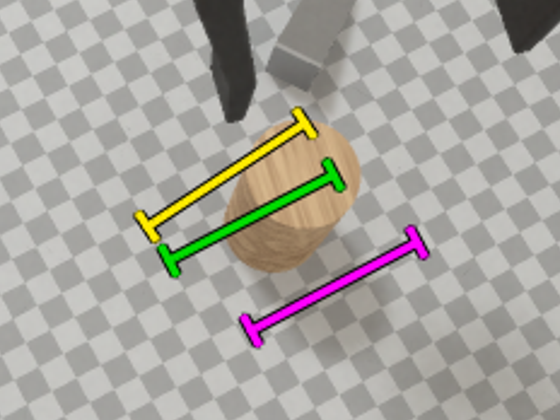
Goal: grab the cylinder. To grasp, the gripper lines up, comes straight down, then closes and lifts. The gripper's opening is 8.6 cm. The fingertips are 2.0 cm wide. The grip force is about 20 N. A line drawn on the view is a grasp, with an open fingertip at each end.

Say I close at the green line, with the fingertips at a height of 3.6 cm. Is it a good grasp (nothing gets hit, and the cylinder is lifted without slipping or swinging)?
Yes.
